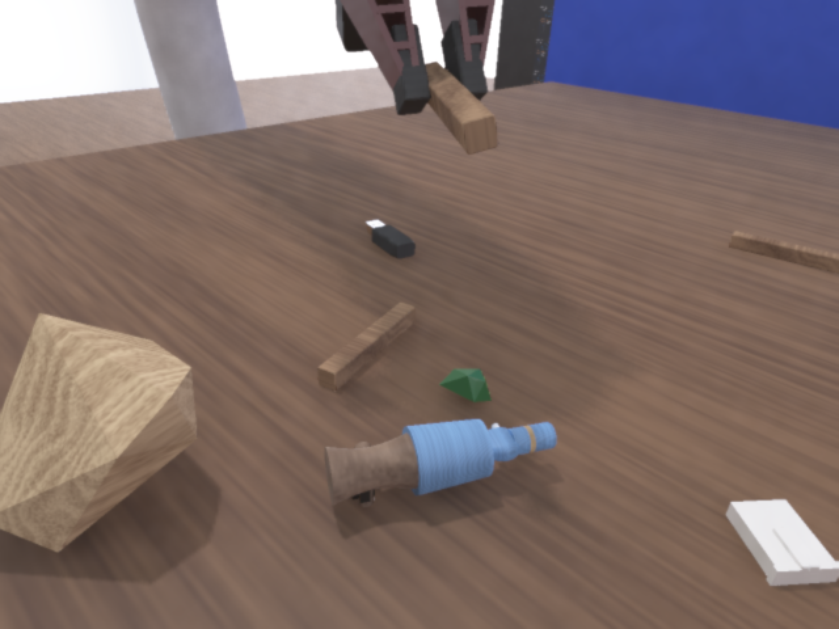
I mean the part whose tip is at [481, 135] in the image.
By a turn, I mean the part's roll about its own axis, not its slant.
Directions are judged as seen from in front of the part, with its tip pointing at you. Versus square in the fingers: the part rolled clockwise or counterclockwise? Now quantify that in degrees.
counterclockwise, 10.5°

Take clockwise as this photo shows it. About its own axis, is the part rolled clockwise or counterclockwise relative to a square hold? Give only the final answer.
counterclockwise
